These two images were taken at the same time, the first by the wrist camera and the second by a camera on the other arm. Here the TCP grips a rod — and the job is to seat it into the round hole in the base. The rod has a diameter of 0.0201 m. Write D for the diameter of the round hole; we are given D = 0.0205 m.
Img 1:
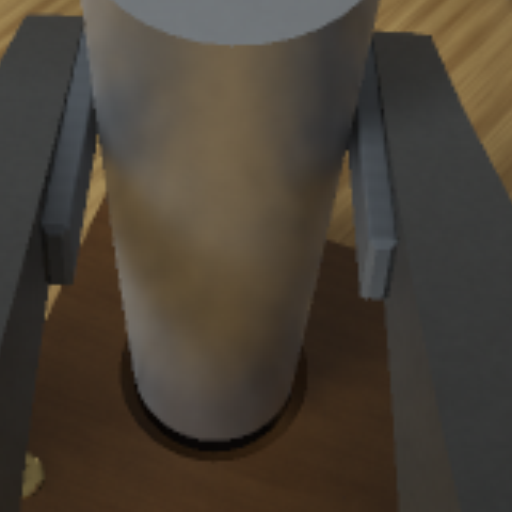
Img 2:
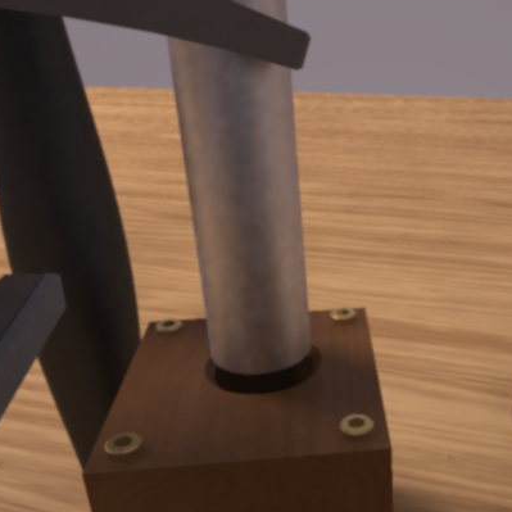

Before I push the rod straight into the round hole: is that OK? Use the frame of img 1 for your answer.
Yes. It's lined up and straight, so slide it straight in.
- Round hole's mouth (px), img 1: (213, 371)
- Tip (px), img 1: (214, 363)
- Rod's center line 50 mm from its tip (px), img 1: (221, 178)
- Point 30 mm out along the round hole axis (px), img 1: (217, 281)
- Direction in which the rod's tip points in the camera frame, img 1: [-0.10, 0.58, 0.81]
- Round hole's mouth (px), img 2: (263, 362)
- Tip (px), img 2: (261, 348)
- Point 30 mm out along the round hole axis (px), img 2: (249, 224)
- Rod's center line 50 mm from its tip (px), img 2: (235, 97)
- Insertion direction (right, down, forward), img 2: [0.02, 0.91, 0.41]
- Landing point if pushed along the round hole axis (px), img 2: (263, 362)
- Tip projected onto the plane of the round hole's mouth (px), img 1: (214, 372)
